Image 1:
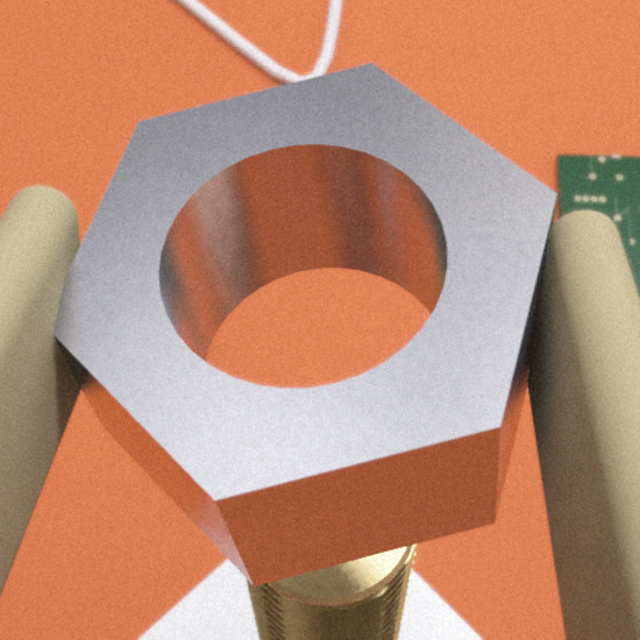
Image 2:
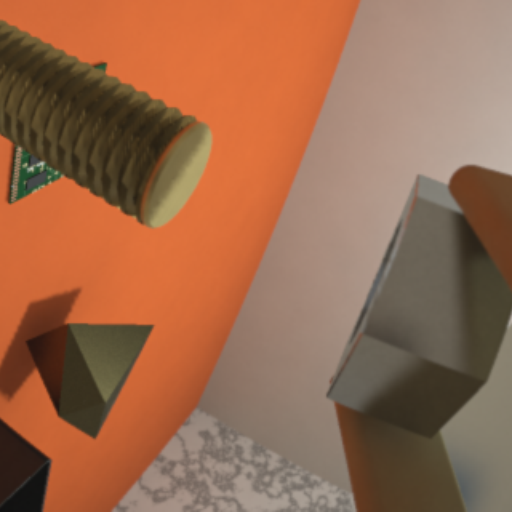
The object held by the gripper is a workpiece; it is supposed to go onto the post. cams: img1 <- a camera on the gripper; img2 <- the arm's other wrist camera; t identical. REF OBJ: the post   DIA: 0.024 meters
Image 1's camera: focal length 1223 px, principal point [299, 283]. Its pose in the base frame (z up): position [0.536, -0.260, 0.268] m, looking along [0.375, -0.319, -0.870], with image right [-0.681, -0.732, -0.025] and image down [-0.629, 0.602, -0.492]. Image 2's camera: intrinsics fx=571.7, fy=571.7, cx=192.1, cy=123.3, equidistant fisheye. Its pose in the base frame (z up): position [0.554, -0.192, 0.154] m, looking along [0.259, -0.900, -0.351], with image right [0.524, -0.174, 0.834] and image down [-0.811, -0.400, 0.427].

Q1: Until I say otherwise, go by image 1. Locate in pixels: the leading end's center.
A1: [325, 372]
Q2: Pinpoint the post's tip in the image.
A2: [327, 512]
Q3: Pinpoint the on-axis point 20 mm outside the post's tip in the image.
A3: [326, 454]
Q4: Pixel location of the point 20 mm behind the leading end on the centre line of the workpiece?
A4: [302, 261]
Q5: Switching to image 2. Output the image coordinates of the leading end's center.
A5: [376, 282]
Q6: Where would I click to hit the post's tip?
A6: [181, 178]
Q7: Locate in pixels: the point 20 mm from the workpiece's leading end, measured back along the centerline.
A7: [476, 321]
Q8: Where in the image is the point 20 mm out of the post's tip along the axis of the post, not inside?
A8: [272, 227]
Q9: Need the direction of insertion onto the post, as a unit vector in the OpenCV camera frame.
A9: [-0.83, -0.43, 0.35]
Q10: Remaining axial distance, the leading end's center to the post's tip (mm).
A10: 41.6 mm
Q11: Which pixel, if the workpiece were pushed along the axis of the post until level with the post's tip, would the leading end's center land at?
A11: [181, 177]
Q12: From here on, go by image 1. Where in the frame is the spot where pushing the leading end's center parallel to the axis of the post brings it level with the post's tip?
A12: [327, 512]
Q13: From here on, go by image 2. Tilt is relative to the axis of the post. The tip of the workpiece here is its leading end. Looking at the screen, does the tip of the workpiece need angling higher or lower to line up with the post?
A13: Higher
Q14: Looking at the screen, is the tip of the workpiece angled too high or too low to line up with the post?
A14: Too low
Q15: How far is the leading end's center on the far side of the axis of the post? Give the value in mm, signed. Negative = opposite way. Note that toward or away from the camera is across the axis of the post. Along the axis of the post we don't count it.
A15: 0.1
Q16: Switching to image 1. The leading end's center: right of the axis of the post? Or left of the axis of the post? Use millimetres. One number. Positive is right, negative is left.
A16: 0.0
